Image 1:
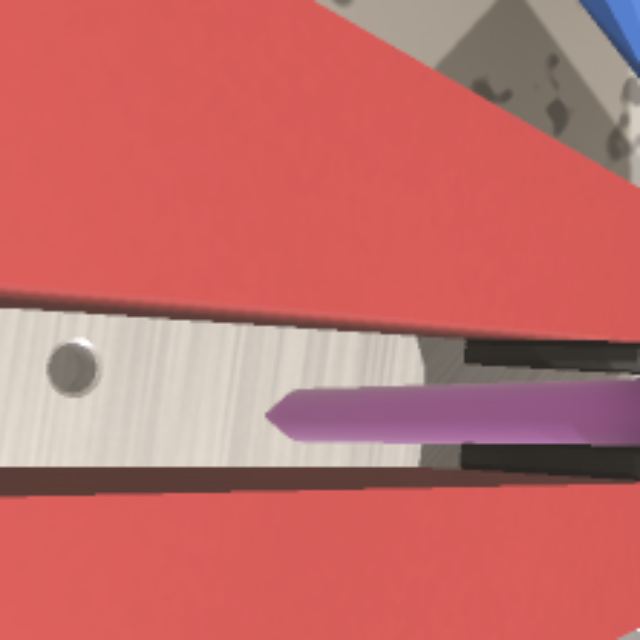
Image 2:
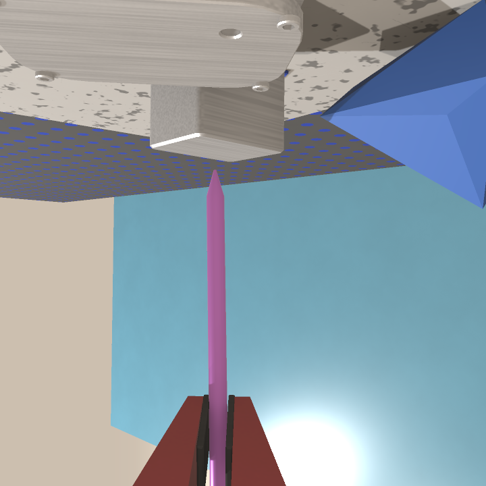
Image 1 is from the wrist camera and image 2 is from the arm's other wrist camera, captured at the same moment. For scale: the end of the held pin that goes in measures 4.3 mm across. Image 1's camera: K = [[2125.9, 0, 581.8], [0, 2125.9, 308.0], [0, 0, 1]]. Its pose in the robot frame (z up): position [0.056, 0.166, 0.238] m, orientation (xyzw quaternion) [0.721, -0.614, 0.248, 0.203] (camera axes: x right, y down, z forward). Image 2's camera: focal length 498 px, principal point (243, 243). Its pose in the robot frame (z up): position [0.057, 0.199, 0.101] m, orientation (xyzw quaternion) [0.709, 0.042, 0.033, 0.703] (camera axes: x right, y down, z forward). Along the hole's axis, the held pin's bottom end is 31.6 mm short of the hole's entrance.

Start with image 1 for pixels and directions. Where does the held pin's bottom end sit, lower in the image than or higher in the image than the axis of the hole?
Lower
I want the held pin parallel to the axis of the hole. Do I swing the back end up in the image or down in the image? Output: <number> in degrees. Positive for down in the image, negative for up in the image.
1.7
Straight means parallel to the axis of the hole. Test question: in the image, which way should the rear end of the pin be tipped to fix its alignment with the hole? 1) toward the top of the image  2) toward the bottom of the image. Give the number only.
2
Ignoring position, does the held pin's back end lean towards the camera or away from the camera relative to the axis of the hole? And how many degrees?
Towards, 4.5 degrees
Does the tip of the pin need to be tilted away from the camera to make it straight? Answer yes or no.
no
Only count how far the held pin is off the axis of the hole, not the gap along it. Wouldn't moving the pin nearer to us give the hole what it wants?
Yes
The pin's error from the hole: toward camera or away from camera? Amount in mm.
Away from camera, 3.3 mm.
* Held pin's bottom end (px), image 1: (268, 415)
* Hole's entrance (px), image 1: (74, 367)
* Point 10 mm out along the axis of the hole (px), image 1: (121, 369)
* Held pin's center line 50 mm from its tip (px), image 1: (599, 413)
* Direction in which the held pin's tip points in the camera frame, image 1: [-0.54, 0.05, 0.84]
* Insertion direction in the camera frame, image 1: [-0.61, 0.01, 0.79]
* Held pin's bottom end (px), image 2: (215, 170)
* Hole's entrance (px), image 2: (230, 33)
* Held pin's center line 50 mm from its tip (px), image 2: (217, 381)
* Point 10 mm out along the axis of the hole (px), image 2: (230, 76)
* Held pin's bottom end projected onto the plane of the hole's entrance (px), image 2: (216, 39)
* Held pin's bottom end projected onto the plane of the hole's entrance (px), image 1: (105, 405)
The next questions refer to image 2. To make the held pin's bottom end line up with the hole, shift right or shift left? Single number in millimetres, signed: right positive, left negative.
3.3
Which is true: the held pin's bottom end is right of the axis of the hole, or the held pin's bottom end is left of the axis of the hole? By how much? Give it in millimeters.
Left, 3.3 mm
